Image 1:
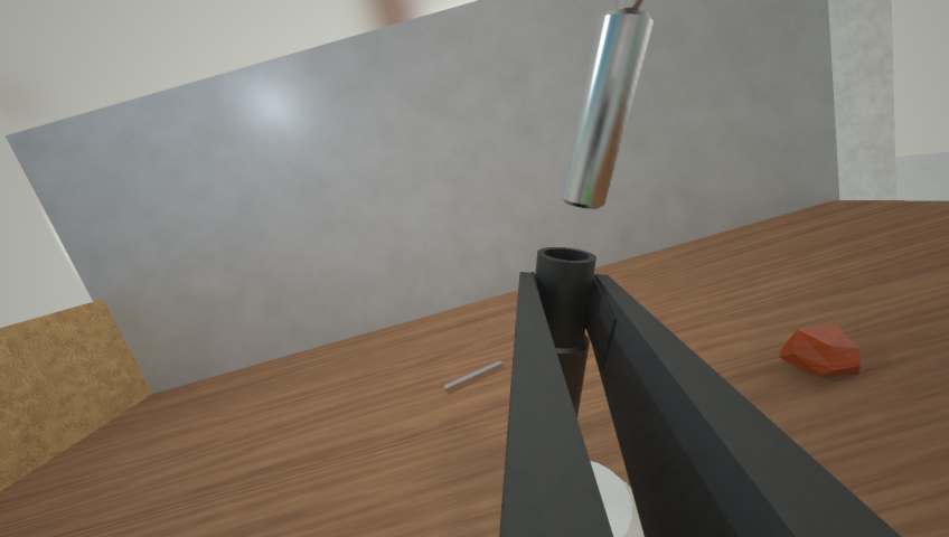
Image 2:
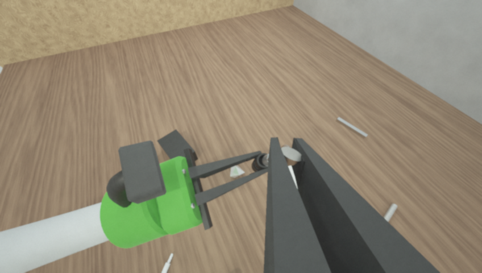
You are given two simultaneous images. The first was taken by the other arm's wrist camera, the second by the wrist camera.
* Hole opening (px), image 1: [566, 254]
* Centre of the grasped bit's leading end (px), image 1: [581, 204]
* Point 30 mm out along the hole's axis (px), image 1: [582, 123]
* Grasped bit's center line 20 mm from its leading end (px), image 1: [603, 113]
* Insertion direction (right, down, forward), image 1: [-0.04, 0.95, 0.31]
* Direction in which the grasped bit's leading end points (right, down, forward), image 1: [-0.12, 0.91, 0.39]
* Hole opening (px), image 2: [264, 160]
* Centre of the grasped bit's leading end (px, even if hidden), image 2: [267, 160]
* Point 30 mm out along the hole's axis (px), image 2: [269, 154]
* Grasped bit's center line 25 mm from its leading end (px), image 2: [271, 159]
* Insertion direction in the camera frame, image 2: [-0.02, 0.27, 0.96]
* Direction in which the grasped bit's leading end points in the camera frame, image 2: [0.03, 0.17, 0.99]
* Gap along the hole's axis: 12.2 mm
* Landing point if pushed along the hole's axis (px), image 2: [265, 162]
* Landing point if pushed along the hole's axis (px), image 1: [574, 254]

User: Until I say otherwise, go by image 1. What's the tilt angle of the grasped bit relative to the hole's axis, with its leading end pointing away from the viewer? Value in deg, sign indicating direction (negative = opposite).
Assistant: +3

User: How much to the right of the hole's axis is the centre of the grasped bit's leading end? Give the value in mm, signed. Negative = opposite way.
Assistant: +2.0

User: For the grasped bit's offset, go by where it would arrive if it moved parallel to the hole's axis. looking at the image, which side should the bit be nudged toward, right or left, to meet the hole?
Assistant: left

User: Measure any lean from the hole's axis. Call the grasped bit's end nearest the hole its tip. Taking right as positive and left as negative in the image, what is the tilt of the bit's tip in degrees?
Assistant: -6°

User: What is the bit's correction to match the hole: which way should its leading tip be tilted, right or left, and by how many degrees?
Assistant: Right, 6 degrees
